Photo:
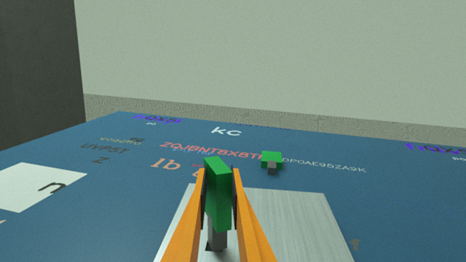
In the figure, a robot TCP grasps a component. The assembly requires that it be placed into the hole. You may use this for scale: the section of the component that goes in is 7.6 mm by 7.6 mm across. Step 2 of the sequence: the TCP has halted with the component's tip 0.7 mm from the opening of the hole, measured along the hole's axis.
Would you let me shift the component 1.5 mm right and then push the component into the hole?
No. That move goes the wrong way. Turn the component 25° clockwise, as seen from its back end. Move the component 1.5 mm left. Then guide it straight in.
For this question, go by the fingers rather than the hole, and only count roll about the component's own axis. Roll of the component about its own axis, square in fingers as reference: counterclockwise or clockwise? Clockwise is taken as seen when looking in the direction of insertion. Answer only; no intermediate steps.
Counterclockwise
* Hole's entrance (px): (214, 246)
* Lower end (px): (217, 245)
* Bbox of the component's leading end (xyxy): [207, 239, 227, 251]
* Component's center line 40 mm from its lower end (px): (217, 172)
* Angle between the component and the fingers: 83°
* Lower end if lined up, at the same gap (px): (214, 245)
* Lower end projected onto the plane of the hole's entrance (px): (217, 246)
